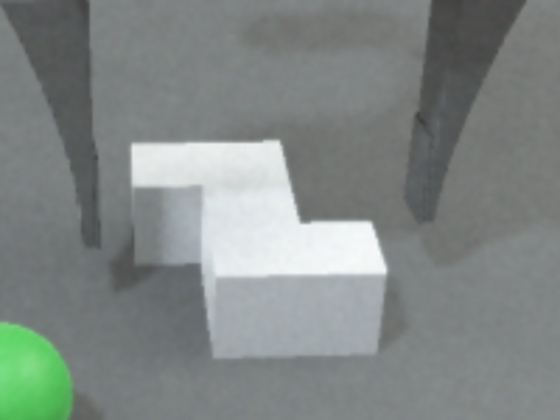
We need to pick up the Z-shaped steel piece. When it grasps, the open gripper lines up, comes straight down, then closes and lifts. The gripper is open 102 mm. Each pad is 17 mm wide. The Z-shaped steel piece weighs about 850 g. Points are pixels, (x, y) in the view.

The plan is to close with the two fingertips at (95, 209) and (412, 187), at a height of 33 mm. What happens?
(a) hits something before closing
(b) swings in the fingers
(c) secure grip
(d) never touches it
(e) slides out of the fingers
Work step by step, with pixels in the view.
Way in: clear.
Between the pads: nothing. They close 3 mm short of it.
Answer: d
